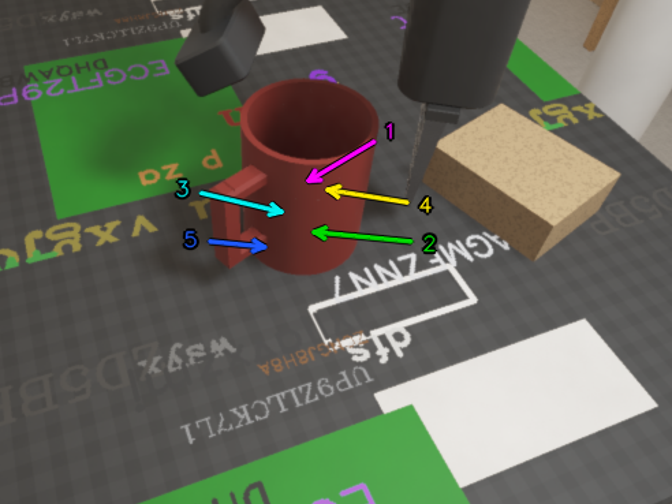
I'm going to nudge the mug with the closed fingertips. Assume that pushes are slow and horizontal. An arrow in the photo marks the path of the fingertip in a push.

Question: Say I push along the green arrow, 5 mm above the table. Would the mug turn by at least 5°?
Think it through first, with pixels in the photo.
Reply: The push goes from (410, 241) to (314, 232).
In the photo, it goes mostly left.
The center of mass is at (296, 192). Projected to the push's height, it's at (294, 230).
The push's line passes through the center of mass.
Pushing left, through the center of mass, slides it with almost no turn.
Answer: No.
